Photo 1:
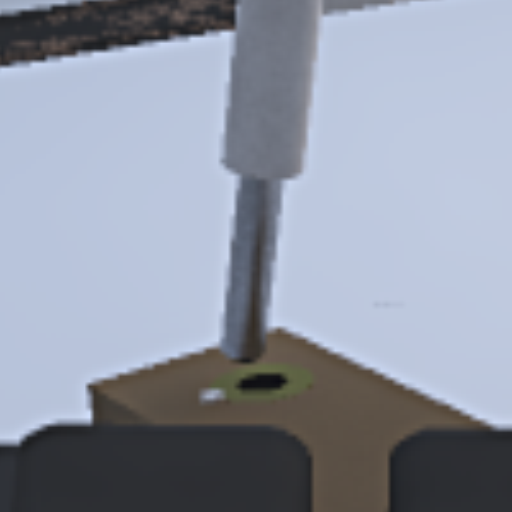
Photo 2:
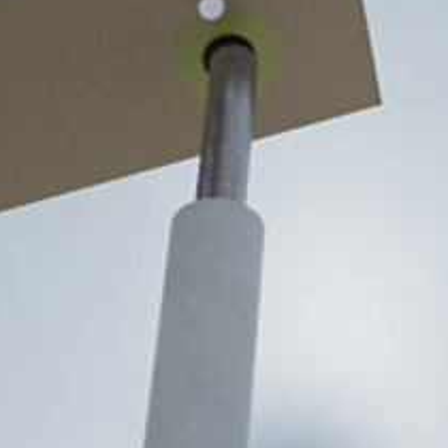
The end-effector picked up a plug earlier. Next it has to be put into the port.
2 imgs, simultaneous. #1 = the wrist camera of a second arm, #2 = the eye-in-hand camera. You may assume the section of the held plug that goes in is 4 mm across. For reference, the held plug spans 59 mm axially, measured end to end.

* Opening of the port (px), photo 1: (262, 383)
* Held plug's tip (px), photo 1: (242, 356)
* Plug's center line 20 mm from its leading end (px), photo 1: (264, 144)
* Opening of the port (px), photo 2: (228, 57)
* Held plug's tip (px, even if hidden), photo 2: (234, 59)
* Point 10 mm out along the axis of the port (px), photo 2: (231, 127)
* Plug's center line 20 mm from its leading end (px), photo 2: (215, 250)
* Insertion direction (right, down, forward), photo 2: [0.03, -0.78, 0.62]
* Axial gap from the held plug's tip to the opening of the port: 2.7 mm
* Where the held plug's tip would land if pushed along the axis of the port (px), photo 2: (234, 41)
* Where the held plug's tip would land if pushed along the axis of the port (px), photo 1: (245, 384)
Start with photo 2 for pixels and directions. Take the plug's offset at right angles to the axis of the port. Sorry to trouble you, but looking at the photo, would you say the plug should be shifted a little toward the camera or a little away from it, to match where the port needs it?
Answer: away
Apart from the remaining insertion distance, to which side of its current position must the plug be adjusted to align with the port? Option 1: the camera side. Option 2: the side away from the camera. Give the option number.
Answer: 2
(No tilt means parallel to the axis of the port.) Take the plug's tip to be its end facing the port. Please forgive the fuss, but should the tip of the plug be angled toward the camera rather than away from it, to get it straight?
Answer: No
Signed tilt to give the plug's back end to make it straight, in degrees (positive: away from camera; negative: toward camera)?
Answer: -10°
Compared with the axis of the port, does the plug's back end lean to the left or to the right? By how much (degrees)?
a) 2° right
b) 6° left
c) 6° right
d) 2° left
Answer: b
